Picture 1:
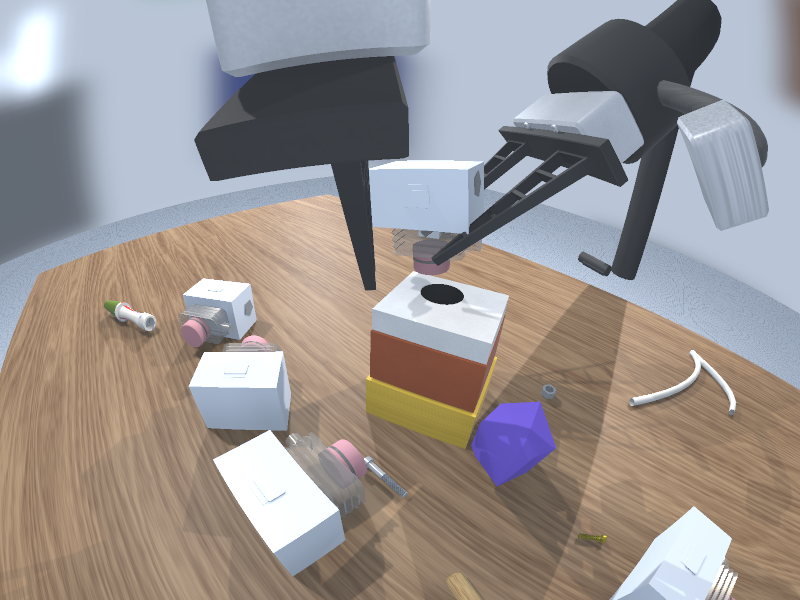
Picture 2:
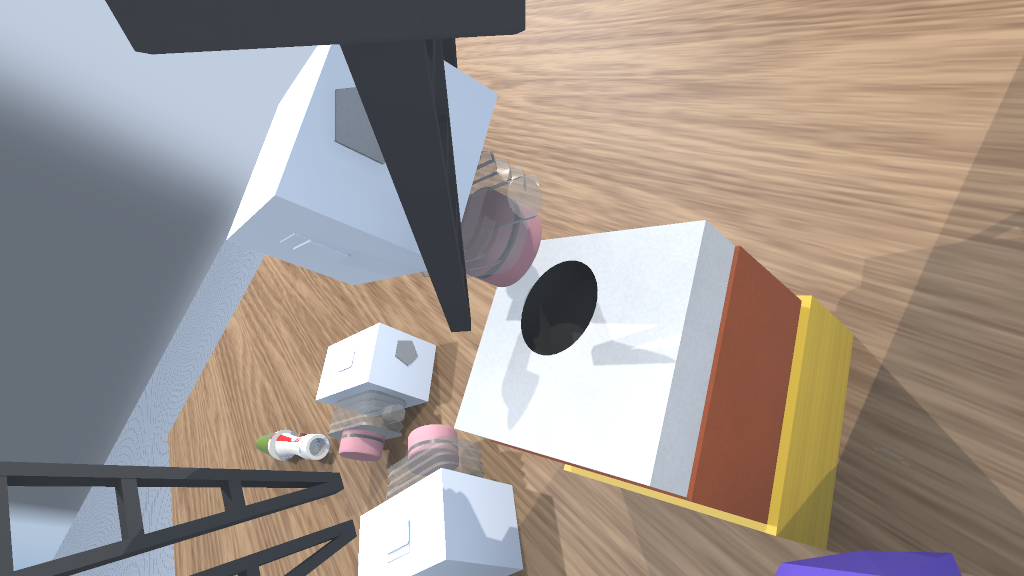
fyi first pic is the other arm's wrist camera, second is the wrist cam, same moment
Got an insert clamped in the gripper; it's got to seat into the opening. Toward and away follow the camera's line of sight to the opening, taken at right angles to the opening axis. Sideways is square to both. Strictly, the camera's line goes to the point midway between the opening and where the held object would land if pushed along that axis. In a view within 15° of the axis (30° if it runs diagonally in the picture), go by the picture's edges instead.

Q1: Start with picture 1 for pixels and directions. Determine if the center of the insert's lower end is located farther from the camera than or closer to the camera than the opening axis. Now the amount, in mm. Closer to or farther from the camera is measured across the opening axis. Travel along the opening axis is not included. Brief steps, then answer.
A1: Picture 1: tip at (431, 267), opening at (442, 293)
Picture 2: tip at (516, 248), opening at (557, 306)
Let g be the gap along the axis, d the offset away from picture 1's camera, and s the offset to the right in picture 1
s ≈ -7.6 mm
In picture 1 it looks 14.2 mm out along the axis: 0.89 g + 0.46 d + 0.01 s = 14.2
In picture 2 it looks -8.0 mm across the axis (down is positive): -0.81 d - 0.59 s = -8.0
Solving: g = 8.1 mm, d = 15.4 mm
Answer: farther, 15.4 mm
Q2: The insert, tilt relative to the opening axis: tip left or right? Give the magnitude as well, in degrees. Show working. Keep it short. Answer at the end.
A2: Tip at (431, 267)
50 mm back along its center line: (428, 183)
If it were straight, that would be at (440, 183)
The difference has a component of 11.8 px left
At about 1.87 px/mm, that's 11.8 / 1.87 = 6.3 mm
Its tail end leans asin(6.3 / 50) = 7° that way, so its tip points right
Answer: right, 7°
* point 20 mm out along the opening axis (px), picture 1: (446, 260)
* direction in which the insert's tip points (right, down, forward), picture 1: [0.07, 0.87, 0.49]
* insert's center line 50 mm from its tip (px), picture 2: (327, 161)
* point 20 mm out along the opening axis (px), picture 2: (496, 274)
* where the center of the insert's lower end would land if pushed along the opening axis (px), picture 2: (538, 261)
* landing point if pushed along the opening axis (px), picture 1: (430, 280)
